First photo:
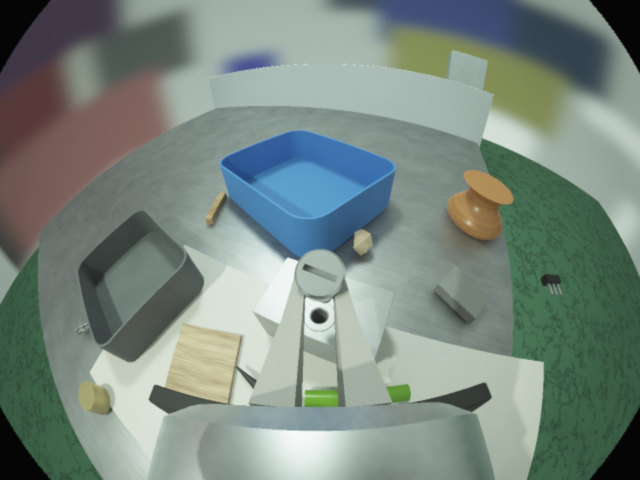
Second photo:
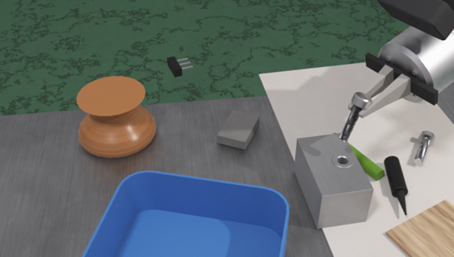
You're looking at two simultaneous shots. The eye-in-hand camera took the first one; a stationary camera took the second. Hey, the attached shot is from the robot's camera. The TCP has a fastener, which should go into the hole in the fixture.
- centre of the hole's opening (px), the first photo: (319, 315)
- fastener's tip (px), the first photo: (324, 295)
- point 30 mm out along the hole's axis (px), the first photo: (317, 294)
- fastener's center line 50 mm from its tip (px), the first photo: (320, 274)
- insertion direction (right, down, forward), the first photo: [0.03, 0.69, 0.73]
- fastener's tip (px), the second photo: (343, 139)
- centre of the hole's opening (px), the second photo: (342, 160)
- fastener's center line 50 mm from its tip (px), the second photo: (362, 98)
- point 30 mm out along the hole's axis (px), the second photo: (346, 138)
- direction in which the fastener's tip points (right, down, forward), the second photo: [-0.29, 0.84, 0.46]
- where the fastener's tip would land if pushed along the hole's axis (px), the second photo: (339, 158)
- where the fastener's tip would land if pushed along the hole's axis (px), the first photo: (324, 314)

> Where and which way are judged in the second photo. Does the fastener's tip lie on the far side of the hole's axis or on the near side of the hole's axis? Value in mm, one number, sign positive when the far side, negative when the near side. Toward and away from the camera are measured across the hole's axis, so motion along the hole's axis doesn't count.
1.9

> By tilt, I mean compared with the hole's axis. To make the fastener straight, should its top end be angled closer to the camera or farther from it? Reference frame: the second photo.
It should be angled closer to the camera.

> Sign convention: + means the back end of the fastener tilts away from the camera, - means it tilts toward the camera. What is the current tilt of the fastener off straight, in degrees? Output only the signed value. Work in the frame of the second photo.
+15

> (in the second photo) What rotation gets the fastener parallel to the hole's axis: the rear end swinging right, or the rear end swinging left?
left
